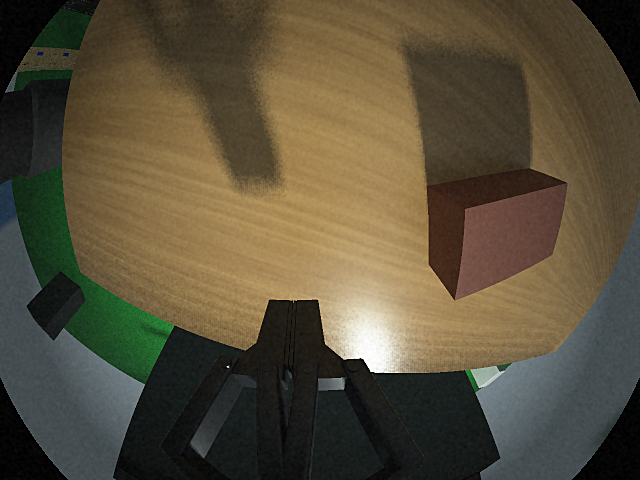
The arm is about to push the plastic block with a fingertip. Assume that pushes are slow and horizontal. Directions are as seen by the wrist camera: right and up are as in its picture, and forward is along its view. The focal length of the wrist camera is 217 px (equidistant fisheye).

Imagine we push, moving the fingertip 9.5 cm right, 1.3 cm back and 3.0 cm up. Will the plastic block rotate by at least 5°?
No
